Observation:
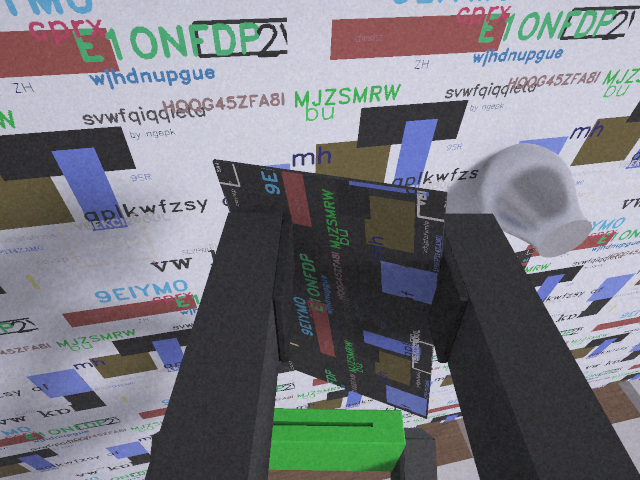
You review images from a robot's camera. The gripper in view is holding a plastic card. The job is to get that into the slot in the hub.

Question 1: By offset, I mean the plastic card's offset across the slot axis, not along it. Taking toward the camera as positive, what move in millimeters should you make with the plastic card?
4.0 mm
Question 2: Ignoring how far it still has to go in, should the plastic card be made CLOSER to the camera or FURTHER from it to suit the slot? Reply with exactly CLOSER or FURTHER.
CLOSER
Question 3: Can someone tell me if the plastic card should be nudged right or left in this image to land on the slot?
It should be nudged left.
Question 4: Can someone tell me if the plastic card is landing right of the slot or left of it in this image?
It's landing right of it.
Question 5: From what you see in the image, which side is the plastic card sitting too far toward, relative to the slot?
The right
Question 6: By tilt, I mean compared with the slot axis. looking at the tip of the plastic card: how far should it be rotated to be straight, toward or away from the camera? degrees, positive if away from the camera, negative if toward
+5°
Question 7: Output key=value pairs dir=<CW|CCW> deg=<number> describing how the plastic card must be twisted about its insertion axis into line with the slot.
dir=CCW deg=25
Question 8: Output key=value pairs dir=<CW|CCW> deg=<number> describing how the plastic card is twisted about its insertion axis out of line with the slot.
dir=CW deg=25
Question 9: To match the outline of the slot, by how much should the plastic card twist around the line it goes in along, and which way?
Anticlockwise, 25°.
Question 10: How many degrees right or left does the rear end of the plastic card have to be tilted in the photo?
9° right.
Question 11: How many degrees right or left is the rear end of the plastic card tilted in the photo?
9° left.
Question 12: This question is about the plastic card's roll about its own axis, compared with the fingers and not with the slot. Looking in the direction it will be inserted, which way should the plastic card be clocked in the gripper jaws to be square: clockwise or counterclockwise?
Counterclockwise
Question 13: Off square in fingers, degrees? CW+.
+25°
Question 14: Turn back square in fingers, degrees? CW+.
-25°
